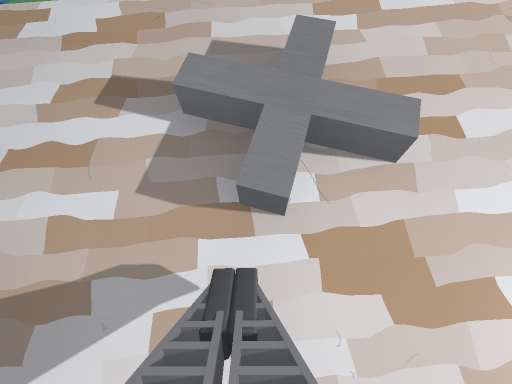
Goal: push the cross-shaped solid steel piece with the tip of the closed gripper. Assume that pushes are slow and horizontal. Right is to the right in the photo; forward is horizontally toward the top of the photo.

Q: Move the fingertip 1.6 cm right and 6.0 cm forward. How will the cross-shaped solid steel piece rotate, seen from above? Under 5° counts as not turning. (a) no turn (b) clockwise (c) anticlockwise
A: a
